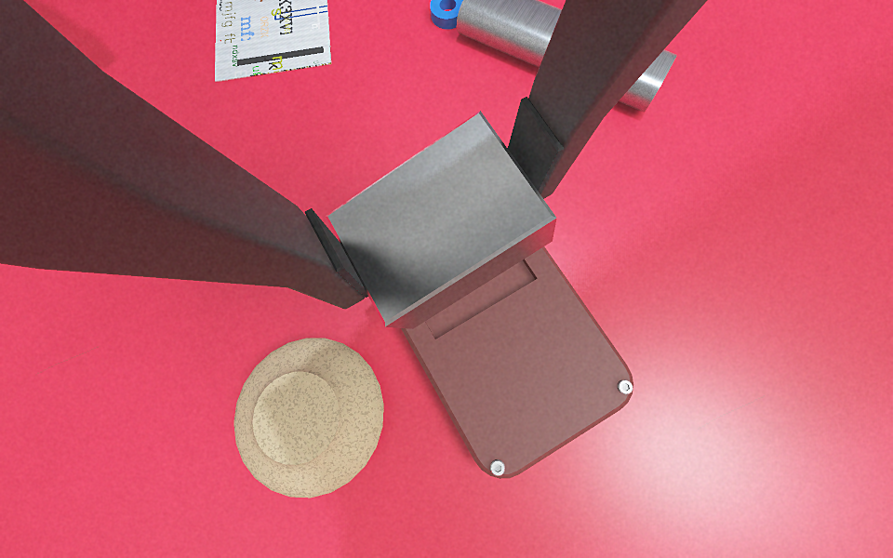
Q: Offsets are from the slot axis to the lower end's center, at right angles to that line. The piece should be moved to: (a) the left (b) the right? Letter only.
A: b
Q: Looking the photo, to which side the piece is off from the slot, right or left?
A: Left
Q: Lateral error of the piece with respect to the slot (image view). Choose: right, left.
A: Left
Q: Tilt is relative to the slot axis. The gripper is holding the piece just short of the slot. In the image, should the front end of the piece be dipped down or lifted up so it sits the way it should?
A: down
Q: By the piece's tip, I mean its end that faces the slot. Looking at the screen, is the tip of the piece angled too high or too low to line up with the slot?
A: Too high
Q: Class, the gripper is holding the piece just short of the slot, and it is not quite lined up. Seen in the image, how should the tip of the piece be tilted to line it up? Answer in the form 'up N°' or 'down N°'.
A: down 5°
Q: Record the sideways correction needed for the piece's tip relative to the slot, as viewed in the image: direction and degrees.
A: Left, 9°
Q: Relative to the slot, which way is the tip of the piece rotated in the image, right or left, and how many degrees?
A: Right, 9 degrees
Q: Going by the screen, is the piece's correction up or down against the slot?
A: The correction is up on the screen.
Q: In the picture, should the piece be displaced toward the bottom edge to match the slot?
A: No
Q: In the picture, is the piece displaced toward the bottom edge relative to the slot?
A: Yes
